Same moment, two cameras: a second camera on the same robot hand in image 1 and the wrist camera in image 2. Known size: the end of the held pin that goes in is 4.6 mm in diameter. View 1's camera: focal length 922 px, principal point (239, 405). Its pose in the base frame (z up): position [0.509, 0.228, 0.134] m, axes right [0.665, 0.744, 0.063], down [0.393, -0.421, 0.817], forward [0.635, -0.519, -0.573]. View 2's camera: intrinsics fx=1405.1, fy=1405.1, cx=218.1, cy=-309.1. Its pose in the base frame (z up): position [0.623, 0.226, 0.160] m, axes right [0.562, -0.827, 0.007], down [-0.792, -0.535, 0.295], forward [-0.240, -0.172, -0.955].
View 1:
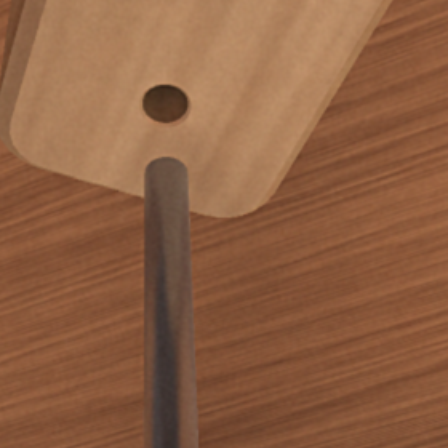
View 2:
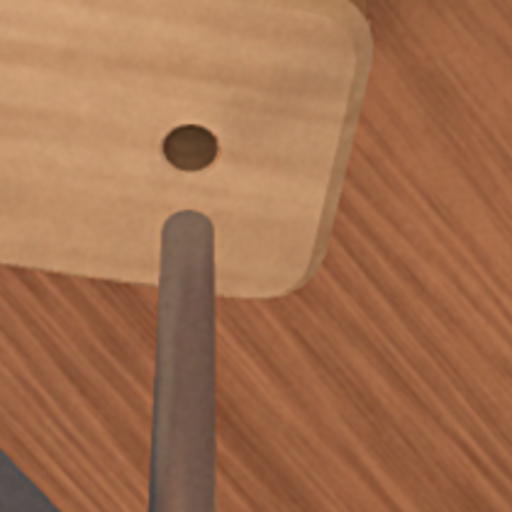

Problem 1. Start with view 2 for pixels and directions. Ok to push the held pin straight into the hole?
Yes. It's lined up and straight, so slide it straight in.
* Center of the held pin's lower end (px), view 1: (166, 172)
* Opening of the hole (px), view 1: (165, 106)
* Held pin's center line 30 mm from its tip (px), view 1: (170, 404)
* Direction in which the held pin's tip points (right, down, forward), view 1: [-0.06, -0.82, 0.57]
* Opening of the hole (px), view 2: (190, 150)
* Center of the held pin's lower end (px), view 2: (188, 230)
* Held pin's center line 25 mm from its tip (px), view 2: (183, 471)
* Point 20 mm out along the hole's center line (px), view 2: (187, 301)
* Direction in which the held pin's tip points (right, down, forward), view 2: [-0.01, -0.30, 0.95]
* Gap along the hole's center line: 11.2 mm
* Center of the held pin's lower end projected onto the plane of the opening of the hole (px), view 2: (189, 151)
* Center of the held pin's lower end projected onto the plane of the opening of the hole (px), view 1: (164, 105)

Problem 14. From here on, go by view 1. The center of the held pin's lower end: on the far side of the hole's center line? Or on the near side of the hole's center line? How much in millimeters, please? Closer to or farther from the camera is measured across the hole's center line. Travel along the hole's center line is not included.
Near side, 0.1 mm
